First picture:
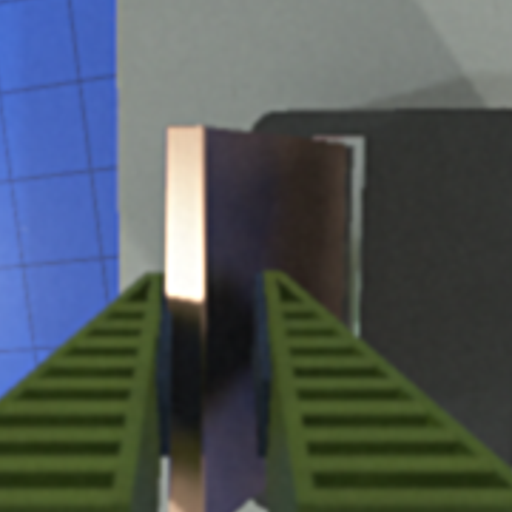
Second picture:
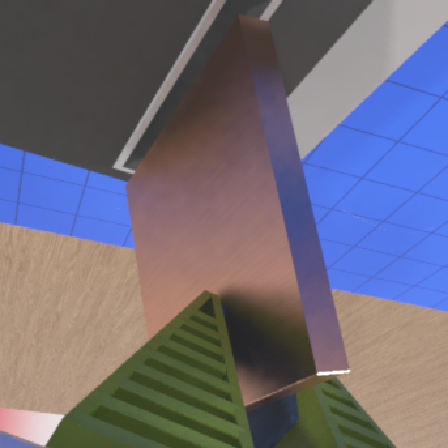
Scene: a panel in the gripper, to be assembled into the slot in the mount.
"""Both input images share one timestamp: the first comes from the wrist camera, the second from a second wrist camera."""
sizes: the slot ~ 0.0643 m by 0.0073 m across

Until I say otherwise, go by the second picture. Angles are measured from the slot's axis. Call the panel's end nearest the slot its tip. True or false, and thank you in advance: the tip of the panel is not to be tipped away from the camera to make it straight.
False
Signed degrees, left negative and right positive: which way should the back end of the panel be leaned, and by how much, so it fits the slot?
-13.4°
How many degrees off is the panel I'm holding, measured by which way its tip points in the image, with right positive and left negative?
-13.4°
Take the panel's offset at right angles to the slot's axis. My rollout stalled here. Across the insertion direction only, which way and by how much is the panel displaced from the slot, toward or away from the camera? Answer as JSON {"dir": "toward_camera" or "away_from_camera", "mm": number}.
{"dir": "away_from_camera", "mm": 1.3}
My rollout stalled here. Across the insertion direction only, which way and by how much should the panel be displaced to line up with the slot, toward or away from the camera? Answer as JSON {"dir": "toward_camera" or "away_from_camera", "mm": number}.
{"dir": "toward_camera", "mm": 1.3}
